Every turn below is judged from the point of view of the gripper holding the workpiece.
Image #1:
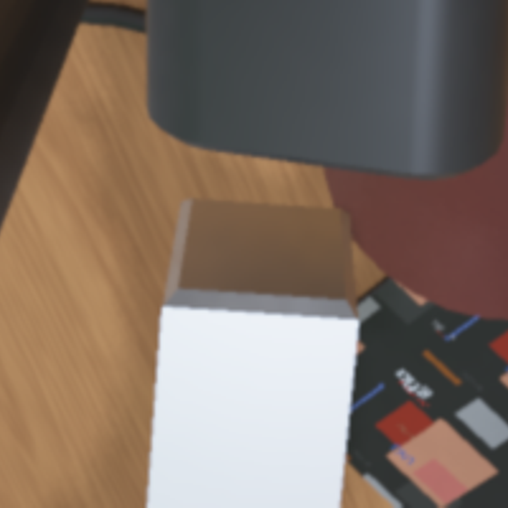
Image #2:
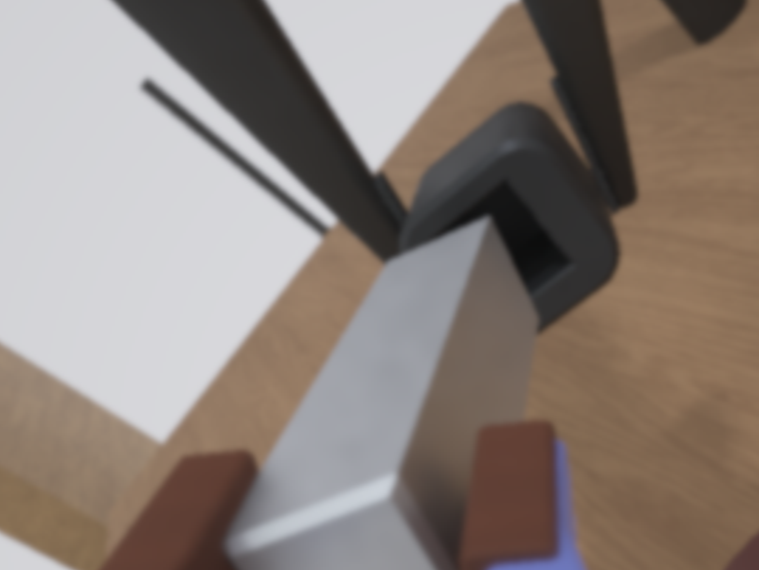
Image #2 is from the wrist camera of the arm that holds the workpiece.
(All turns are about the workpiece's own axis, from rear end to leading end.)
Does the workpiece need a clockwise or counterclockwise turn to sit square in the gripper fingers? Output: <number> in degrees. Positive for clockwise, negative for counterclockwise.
18
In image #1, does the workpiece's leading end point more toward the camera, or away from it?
Toward
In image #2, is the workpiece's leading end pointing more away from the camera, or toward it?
Away
